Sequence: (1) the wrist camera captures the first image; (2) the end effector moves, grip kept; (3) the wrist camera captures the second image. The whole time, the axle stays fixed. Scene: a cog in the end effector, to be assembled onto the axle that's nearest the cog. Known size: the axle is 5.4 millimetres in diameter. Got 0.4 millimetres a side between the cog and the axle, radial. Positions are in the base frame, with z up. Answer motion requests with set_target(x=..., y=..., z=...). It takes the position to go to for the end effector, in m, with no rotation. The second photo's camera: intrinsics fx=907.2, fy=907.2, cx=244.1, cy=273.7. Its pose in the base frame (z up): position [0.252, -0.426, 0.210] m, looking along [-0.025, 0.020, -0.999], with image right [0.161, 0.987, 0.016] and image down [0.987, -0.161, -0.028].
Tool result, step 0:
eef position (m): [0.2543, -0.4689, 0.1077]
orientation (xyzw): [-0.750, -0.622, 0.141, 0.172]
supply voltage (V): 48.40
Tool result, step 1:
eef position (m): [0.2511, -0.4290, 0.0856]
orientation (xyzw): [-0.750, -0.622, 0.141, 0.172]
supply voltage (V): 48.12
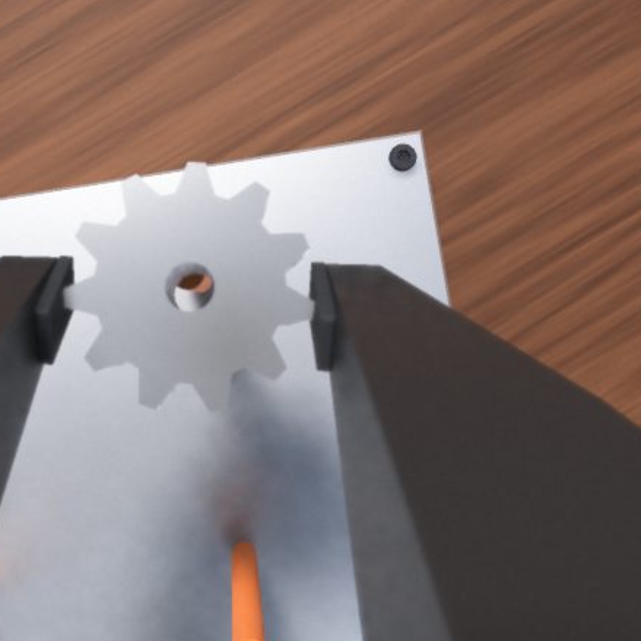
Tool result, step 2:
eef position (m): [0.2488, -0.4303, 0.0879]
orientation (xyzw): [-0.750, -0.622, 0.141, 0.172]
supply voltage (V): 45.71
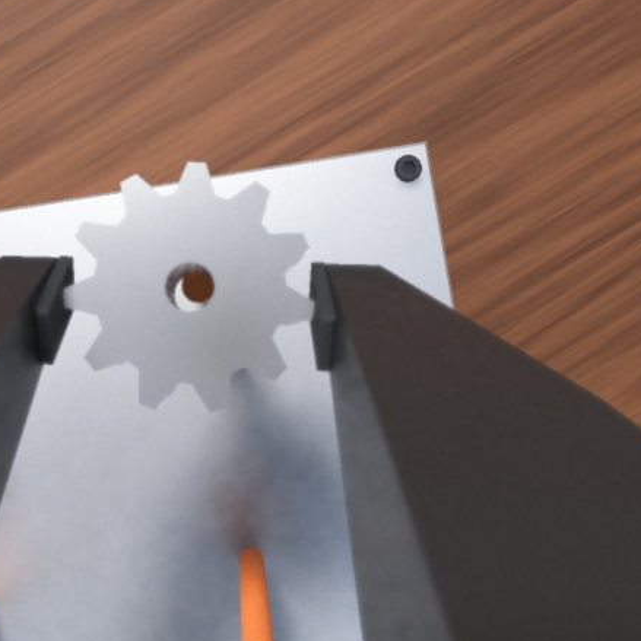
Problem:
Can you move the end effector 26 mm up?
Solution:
set_target(x=0.2488, y=-0.4303, z=0.1139)

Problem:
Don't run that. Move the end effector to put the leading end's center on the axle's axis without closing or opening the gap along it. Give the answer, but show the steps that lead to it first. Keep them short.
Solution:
Now at [0.2488, -0.4303, 0.0879]
Move by [-0.0014, 0.0002, 0.0000]
x: 0.2488 - 0.0014 = 0.2474
y: -0.4303 + 0.0002 = -0.4301
z: 0.0879 + 0.0000 = 0.0879
Answer: set_target(x=0.2474, y=-0.4301, z=0.0879)

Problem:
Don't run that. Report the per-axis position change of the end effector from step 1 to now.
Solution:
[-0.0023, -0.0013, 0.0023]
